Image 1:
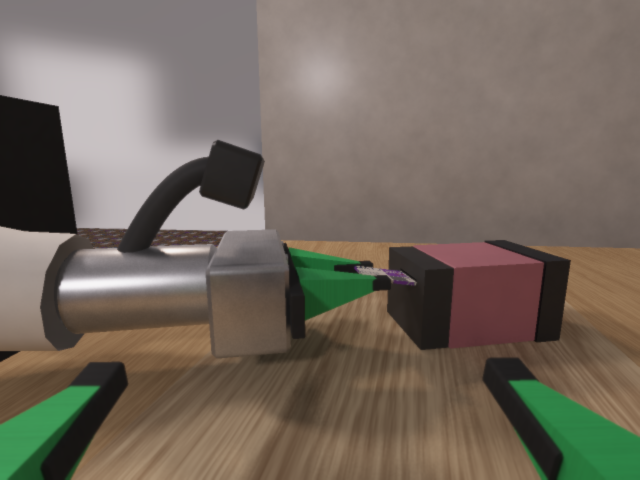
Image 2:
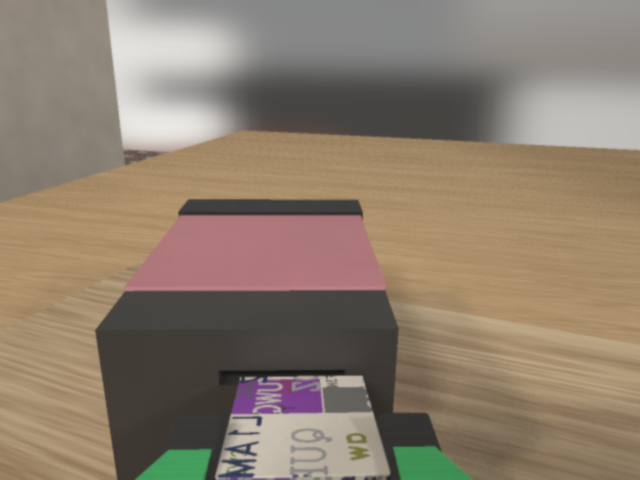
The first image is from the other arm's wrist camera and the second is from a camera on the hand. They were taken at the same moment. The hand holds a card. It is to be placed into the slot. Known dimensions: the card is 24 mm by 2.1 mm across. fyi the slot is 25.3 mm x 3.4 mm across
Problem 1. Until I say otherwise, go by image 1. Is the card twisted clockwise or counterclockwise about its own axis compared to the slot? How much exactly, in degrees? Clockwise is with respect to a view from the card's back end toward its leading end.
0.0 degrees
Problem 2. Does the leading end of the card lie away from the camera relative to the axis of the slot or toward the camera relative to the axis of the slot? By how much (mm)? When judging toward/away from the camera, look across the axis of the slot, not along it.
Toward, 4 mm
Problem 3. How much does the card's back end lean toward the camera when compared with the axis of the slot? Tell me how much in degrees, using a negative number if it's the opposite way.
3.7
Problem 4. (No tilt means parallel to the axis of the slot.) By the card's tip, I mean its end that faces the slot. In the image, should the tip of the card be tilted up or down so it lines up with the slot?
up
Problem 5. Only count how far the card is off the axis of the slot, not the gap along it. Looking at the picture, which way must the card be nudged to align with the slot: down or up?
Up
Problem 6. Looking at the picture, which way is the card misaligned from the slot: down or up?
Down
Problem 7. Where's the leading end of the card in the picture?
[408, 277]
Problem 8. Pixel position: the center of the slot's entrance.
[408, 276]
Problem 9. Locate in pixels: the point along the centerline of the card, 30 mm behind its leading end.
[362, 273]
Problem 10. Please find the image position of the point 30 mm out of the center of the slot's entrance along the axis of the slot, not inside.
[362, 278]
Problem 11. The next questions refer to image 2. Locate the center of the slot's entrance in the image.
[282, 377]
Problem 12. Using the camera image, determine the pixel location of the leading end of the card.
[301, 381]
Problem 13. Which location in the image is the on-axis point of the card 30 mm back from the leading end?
[303, 473]
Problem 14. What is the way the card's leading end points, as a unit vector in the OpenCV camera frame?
[-0.04, -0.17, 0.99]
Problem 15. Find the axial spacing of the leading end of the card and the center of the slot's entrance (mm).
2 mm
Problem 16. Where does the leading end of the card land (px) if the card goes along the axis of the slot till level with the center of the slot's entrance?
[301, 376]
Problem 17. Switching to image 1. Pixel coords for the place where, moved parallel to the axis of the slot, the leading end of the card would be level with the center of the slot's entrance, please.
[410, 277]
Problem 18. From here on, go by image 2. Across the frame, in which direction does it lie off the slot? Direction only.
right
